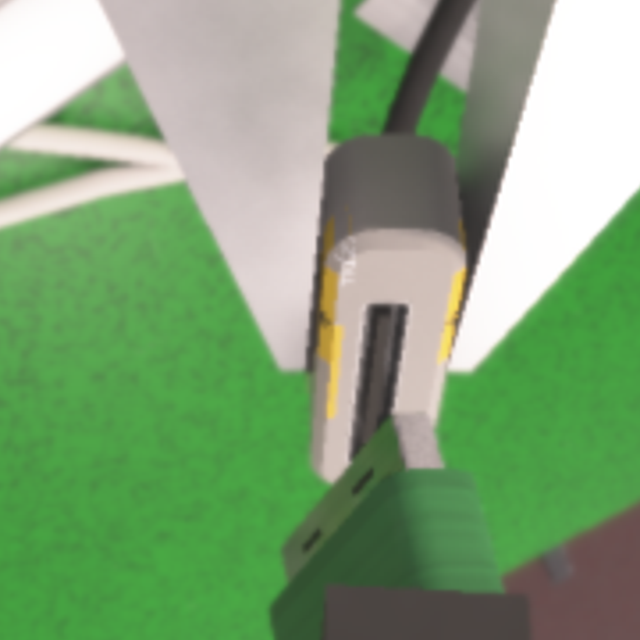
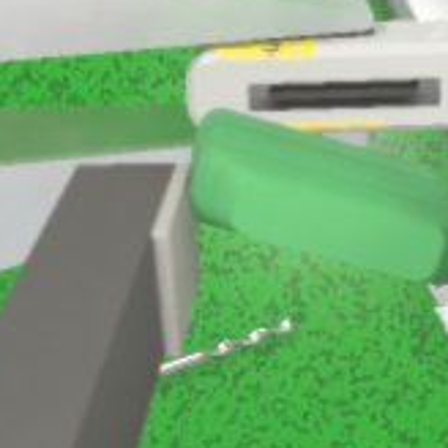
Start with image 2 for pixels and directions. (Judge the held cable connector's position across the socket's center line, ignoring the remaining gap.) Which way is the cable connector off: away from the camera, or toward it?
away
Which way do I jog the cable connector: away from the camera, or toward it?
toward
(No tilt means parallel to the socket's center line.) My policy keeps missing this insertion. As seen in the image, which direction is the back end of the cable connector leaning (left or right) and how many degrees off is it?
Right, 6 degrees
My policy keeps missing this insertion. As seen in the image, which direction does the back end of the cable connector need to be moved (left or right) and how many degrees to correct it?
Left, 6 degrees
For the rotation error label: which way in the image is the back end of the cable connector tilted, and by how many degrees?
Right, 6°
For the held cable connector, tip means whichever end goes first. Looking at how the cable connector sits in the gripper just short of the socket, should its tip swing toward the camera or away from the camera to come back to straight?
Its tip should swing 9° toward the camera.
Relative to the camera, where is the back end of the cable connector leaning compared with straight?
Toward the camera
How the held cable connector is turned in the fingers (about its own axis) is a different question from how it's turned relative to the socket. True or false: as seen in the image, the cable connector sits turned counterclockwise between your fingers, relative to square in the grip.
False
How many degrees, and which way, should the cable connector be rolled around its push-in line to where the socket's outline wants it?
20° counterclockwise.
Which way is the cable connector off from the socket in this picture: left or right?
left
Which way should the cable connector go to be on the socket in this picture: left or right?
right
